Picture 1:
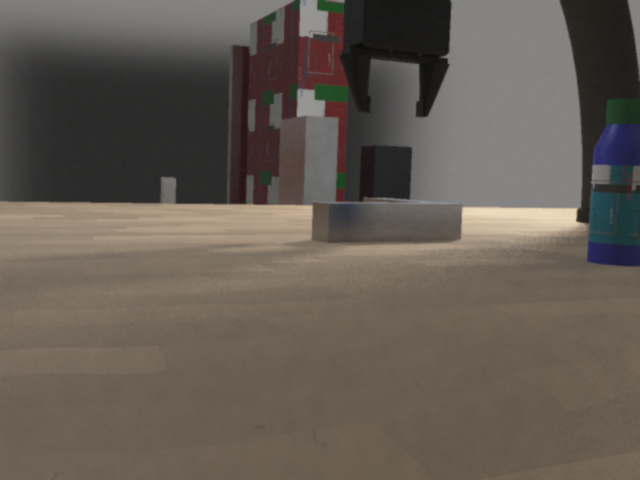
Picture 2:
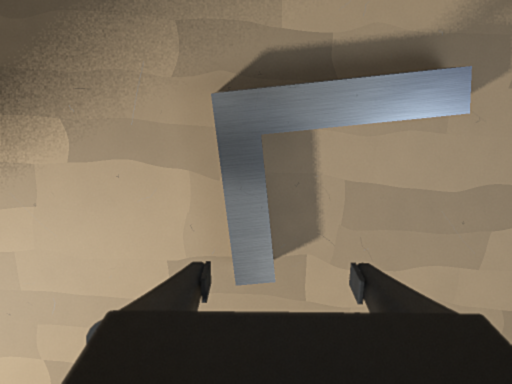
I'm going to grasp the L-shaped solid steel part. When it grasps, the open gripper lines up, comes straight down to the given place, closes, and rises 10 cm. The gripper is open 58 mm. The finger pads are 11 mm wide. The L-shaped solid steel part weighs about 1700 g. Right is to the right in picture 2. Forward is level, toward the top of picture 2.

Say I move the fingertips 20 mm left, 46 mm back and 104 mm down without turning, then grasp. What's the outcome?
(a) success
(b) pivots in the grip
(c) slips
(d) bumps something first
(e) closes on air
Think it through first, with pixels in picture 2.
Open fingertips: [201, 262] and [284, 263]
Their height above the table: 13 mm
Way in: clear.
The fingers overlap it by 20 mm from their tips.
Width at the pads: 26 mm
Once gripped, the pads press on it head-on.
Weight: about 1700 g
Center of mass: [299, 145], 89 mm horizontally from the middle of where it's gripped
That's more twist than the pads can resist.
Answer: b

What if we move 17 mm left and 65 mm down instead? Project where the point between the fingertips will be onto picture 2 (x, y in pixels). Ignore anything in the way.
[244, 219]

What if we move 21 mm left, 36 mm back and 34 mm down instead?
[236, 304]

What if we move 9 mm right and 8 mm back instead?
[301, 288]

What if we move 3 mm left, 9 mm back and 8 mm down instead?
[272, 282]
